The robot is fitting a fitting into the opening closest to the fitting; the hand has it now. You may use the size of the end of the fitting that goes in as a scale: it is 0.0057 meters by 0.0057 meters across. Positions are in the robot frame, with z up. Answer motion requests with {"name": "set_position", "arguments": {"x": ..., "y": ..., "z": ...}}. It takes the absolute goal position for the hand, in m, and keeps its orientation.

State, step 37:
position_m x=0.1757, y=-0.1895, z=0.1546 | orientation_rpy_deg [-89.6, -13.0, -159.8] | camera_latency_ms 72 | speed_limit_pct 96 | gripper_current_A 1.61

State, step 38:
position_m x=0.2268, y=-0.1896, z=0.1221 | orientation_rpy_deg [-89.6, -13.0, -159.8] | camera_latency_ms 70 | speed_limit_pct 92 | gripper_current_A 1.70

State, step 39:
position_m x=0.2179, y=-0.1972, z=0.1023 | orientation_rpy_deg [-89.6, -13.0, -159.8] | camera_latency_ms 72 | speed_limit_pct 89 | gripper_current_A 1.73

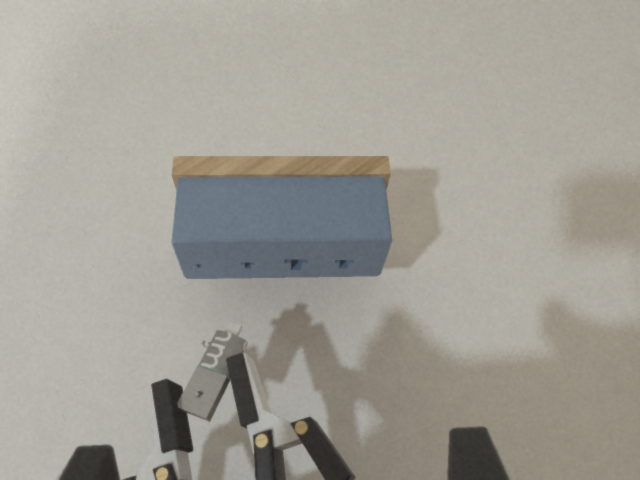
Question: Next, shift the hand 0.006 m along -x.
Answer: {"name": "set_position", "arguments": {"x": 0.2119, "y": -0.1972, "z": 0.1023}}
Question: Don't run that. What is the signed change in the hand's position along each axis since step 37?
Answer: x=0.0422, y=-0.0077, z=-0.0523
